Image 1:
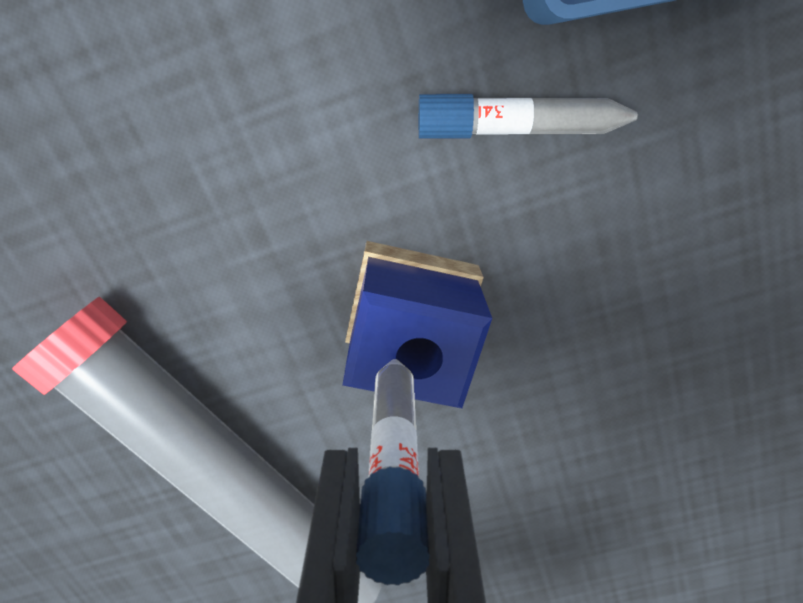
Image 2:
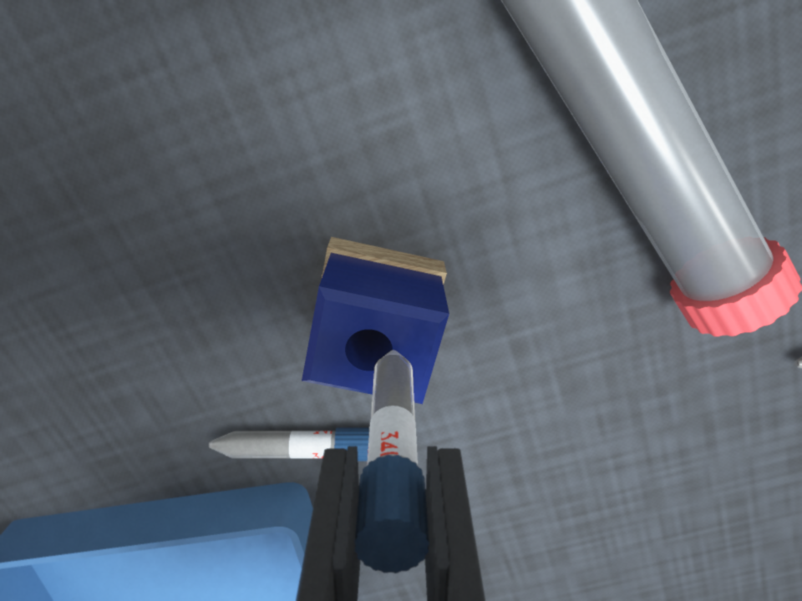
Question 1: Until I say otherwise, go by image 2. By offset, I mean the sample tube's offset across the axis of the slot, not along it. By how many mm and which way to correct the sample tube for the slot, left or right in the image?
5.7 mm left
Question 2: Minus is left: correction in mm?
-5.7 mm
